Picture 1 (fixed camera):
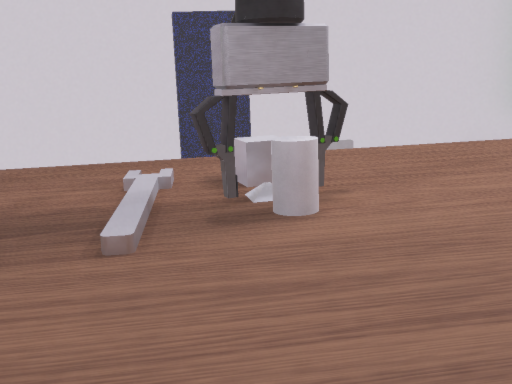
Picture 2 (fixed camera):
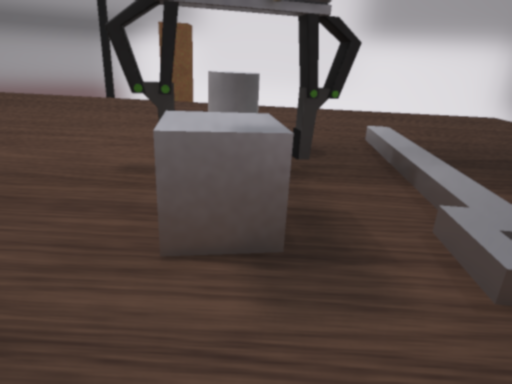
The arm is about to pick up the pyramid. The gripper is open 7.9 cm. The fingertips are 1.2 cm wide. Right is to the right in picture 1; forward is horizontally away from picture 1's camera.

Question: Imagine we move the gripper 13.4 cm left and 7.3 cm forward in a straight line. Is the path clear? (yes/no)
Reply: no
